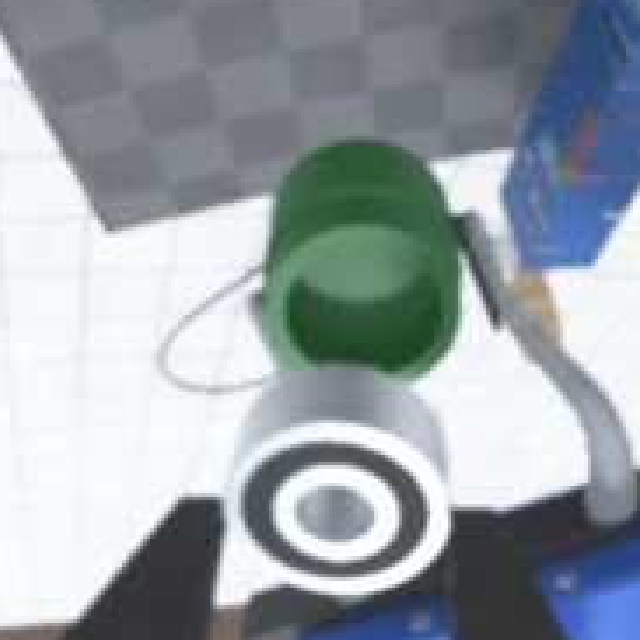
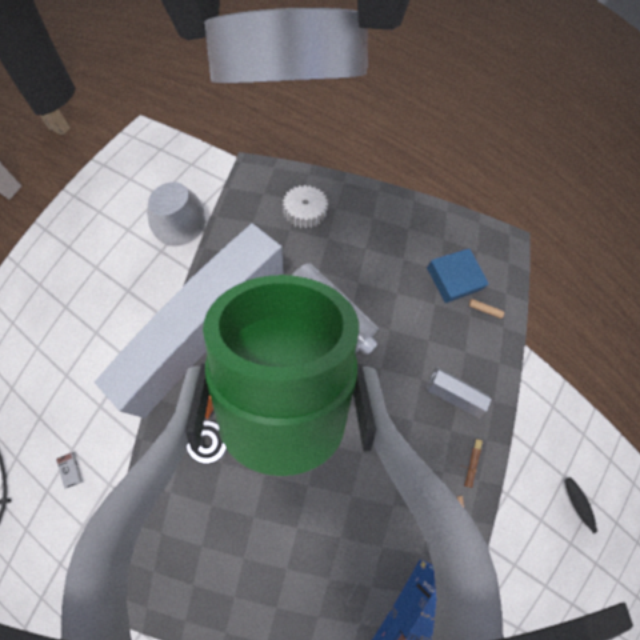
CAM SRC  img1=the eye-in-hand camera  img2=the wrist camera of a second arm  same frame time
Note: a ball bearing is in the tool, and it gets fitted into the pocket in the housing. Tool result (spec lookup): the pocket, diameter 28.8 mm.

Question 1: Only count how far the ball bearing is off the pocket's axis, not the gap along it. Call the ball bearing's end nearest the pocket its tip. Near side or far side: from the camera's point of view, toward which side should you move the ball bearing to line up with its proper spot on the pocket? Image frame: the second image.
Near side
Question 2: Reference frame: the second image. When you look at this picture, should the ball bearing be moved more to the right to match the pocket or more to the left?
left
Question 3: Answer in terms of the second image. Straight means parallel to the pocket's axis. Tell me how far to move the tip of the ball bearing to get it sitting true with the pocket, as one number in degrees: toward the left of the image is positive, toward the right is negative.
3.8°
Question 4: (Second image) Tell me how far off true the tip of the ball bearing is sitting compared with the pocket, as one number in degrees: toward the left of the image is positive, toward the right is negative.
-3.8°
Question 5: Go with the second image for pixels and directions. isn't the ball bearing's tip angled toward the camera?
yes
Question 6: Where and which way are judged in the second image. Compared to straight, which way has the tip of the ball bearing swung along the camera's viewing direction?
Toward the camera
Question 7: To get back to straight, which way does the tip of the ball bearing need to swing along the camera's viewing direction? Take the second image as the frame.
Away from the camera
